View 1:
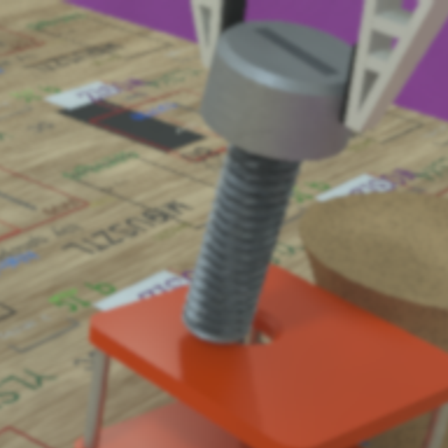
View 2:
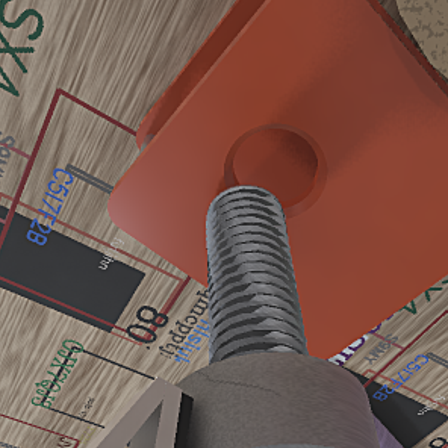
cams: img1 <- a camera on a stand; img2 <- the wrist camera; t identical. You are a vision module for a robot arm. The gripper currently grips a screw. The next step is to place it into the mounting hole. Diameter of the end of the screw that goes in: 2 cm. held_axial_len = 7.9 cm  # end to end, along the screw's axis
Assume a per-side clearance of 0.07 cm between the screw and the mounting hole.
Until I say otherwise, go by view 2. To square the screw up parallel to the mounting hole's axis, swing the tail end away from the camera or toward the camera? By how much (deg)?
Toward, 6 deg
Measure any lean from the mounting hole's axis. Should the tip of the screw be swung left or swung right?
It should be swung right.
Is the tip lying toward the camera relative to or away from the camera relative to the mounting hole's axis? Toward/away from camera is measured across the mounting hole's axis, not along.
Away
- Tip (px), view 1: x=214, y=324
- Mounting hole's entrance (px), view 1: x=240, y=323
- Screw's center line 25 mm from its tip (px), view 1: x=237, y=247
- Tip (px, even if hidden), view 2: x=245, y=216
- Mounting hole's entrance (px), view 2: x=275, y=174
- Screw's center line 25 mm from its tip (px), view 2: x=251, y=284
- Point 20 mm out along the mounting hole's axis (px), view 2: x=276, y=217
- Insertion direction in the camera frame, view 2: [-0.02, -0.67, 0.74]
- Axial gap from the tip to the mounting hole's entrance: 3.3 mm
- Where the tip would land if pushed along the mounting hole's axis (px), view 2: x=245, y=209
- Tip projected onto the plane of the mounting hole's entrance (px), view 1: x=212, y=335
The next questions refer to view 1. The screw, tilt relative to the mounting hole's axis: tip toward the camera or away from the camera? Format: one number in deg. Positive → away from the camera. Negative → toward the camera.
6
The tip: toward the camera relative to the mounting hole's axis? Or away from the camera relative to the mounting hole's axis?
Toward
